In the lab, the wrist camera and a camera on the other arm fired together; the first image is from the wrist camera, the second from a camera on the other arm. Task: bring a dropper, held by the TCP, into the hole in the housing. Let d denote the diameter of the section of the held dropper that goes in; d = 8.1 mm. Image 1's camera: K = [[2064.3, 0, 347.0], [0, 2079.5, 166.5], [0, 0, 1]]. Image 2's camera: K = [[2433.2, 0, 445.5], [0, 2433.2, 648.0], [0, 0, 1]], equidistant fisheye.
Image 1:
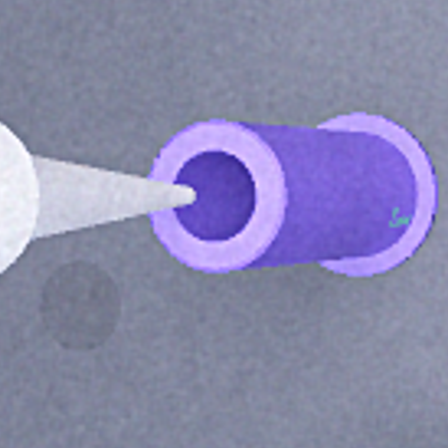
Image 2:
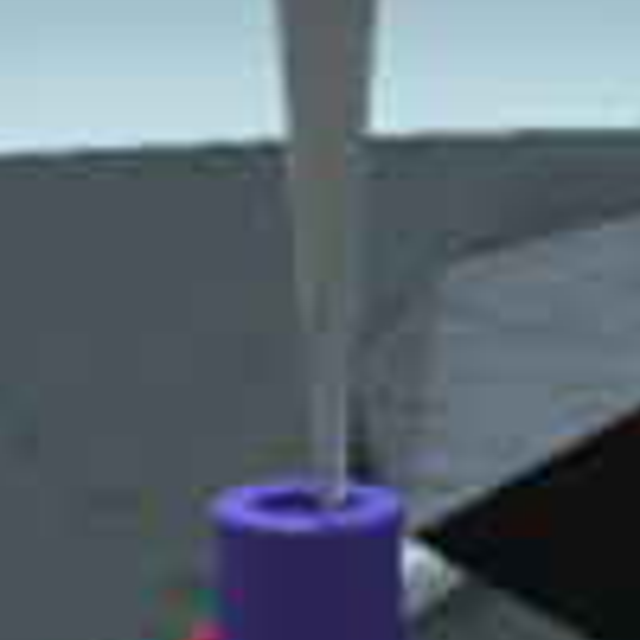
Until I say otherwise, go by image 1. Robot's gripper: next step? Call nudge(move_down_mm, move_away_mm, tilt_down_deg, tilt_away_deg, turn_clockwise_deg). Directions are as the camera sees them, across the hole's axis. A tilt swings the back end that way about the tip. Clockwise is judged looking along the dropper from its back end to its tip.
nudge(0.1, -2.6, 0, 0, 0)

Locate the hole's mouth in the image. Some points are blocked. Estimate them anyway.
(213,196)

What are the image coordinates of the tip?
(187,195)

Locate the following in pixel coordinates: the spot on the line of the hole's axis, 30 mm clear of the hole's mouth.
(70,197)

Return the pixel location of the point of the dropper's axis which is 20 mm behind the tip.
(94,196)

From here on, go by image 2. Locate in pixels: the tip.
(332,505)

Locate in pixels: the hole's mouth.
(306,501)

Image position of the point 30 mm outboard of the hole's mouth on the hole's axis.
(300,92)

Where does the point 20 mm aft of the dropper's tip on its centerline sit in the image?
(328,231)

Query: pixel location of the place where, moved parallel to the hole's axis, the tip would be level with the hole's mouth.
(332,507)

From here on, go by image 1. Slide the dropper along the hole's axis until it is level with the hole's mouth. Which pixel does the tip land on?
(188,195)

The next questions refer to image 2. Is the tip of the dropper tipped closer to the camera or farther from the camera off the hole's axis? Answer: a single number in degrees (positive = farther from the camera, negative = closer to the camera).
0.0

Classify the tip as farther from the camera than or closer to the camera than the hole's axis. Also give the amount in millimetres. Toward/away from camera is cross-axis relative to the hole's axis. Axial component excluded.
1.9 mm closer

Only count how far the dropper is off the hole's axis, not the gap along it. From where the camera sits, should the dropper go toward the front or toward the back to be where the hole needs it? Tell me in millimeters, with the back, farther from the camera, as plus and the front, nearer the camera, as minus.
+1.9 mm
